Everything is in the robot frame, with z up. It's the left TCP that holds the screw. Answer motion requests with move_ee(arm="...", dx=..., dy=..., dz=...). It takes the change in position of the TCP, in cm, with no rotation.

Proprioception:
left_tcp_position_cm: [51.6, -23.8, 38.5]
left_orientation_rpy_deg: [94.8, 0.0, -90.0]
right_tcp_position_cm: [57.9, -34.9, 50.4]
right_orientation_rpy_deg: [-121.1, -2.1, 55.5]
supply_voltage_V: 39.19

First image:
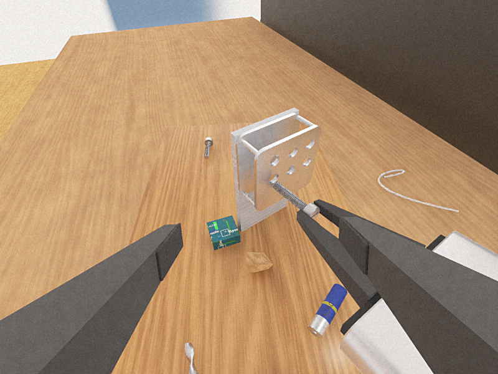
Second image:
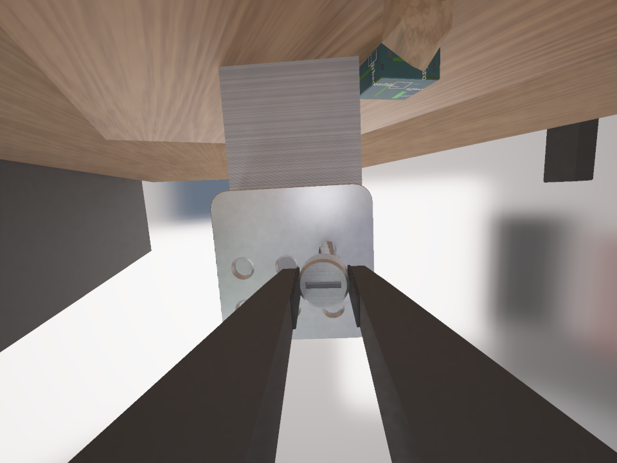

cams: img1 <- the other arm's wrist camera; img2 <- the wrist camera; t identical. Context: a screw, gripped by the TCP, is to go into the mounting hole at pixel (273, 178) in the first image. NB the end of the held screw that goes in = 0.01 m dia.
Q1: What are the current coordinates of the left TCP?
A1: [51.6, -23.8, 38.5]
